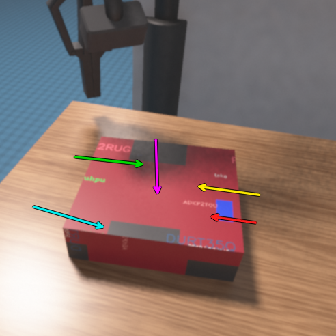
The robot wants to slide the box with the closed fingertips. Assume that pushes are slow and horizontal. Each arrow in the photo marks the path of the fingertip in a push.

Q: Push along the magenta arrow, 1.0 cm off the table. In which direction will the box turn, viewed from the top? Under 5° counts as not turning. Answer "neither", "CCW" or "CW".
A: neither
